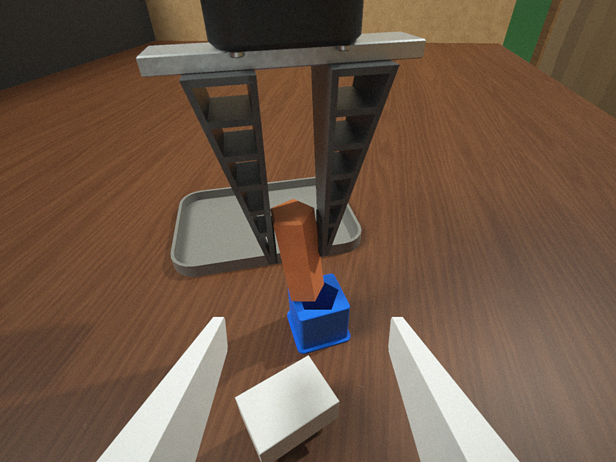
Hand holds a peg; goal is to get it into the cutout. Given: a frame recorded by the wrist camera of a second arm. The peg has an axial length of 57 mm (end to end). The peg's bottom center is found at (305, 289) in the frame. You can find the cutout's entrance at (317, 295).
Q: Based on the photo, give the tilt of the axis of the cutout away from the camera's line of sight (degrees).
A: 40
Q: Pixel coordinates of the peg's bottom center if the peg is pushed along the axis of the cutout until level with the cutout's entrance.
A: (305, 291)
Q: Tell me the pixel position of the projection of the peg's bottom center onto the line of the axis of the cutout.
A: (317, 292)
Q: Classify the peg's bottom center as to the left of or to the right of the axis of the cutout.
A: Left
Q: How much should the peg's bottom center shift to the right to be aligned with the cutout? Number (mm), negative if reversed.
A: 7.3
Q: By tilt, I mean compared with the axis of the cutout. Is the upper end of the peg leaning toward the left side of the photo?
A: Yes
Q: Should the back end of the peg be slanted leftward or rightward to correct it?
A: It should be slanted rightward.
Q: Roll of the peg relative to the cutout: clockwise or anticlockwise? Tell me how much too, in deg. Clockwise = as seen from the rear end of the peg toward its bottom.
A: 5 degrees clockwise
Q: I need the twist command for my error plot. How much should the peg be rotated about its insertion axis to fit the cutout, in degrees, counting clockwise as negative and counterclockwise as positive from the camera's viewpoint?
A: 5°
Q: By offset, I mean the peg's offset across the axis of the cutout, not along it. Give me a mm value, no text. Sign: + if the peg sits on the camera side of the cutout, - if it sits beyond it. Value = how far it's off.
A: -2.5
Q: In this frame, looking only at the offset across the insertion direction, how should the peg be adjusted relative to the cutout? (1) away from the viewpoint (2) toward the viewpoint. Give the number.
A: 2
